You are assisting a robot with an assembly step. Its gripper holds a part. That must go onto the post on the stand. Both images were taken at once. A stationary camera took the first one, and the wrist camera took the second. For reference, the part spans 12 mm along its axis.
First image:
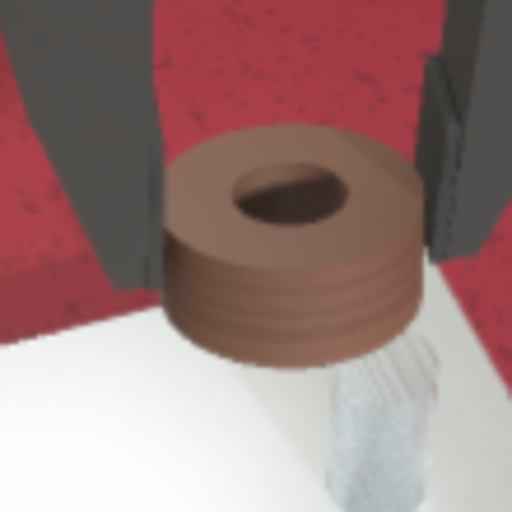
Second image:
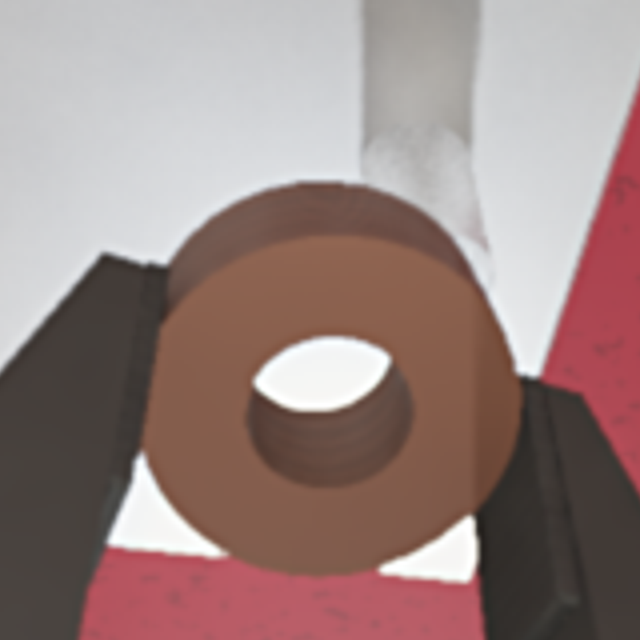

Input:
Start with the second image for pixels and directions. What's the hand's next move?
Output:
Swing the part's tail end 5 deg left and 12 deg to the far side, pivoting on its leading end. Move the part 10 mm right and 5 mm to the far side. Then slide it straight on.
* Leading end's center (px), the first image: (291, 292)
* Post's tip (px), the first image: (388, 364)
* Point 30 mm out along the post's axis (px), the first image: (407, 171)
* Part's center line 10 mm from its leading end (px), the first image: (289, 213)
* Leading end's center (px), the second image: (317, 342)
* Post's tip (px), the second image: (432, 284)
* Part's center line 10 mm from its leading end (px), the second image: (327, 400)
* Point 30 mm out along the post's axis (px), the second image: (468, 523)
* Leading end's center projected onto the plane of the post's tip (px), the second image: (315, 250)
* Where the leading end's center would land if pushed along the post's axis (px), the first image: (285, 375)
